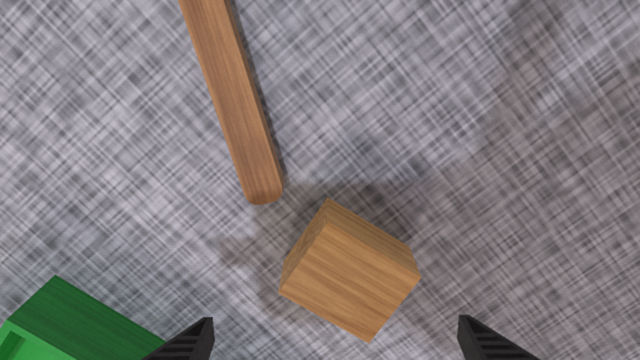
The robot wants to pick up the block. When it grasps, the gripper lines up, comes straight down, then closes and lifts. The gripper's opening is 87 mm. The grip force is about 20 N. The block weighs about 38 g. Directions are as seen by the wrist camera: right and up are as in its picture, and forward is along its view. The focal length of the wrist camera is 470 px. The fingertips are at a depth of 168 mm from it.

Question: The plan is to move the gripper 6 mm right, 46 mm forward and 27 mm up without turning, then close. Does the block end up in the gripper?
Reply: No.

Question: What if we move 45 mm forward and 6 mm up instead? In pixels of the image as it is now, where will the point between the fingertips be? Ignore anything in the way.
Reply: [332, 283]

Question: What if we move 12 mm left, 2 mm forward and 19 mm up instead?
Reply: [302, 274]

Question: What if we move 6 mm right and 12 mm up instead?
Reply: [353, 293]

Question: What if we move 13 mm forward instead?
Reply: [334, 317]

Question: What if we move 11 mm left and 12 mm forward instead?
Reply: [306, 317]
